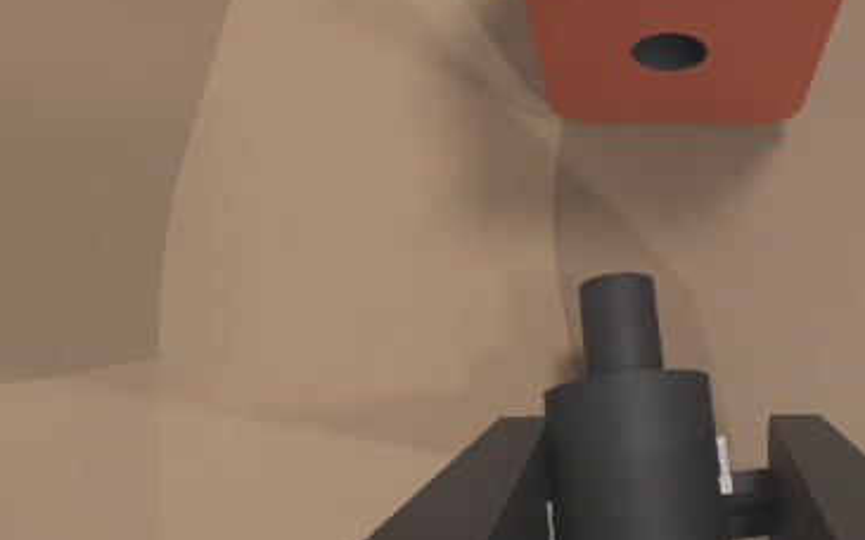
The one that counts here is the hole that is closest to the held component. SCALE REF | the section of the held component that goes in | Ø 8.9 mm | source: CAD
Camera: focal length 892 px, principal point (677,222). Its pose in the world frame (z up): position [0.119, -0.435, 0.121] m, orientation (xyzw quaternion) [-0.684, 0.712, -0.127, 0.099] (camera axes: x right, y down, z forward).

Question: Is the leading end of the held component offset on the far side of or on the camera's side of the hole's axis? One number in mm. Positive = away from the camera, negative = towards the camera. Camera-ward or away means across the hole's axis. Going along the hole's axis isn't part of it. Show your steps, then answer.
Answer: Tip at (615,283), hole at (669,53)
Gap along the axis ≈ 28.5 mm
Pushed straight in, it lands at (619,66)
Its miss has a component of 13.5 px away from the camera
Scale that way ≈ 3.89 px/mm
Offset = 13.5 / 3.89 = 3.5 mm
=> 3.5
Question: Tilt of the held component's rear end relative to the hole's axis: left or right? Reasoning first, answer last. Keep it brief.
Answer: Tip at (615,283)
20 mm back along its center line: (633,457)
If it were straight, that would be at (613,459)
The difference has a component of 20.6 px right
At about 9.1 px/mm, that's 20.6 / 9.1 = 2.3 mm
Its rear end leans asin(2.3 / 20) = 7° that way, so its tip points left
=> Right
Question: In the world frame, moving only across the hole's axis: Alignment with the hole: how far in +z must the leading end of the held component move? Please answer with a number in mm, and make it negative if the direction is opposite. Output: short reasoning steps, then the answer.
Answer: Move right ≈ 6.3 mm, along [-0.04, -1.00, -0.01]
Move away from the camera ≈ -3.5 mm, along [0.00, 0.01, -1.00]
z: 6.3 × -0.01 + -3.5 × -1.0 = 3.4 mm
=> 3.4
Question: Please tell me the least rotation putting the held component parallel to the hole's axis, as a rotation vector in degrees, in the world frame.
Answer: [0, 0, -7]
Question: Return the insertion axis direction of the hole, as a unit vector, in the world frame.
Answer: [1.00, -0.04, 0.00]
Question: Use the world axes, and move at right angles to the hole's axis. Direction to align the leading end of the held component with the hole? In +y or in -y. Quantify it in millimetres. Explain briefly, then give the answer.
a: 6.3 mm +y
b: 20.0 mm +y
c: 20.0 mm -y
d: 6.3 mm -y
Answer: Move right ≈ 6.3 mm, along [-0.04, -1.00, -0.01]
Move away from the camera ≈ -3.5 mm, along [0.00, 0.01, -1.00]
y: 6.3 × -1.0 + -3.5 × 0.01 = -6.3 mm
=> d
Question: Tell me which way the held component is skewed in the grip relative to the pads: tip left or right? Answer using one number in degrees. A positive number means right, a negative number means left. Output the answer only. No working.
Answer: -6
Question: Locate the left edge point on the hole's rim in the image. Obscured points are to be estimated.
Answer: (632,52)
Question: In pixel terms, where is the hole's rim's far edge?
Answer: (668,70)
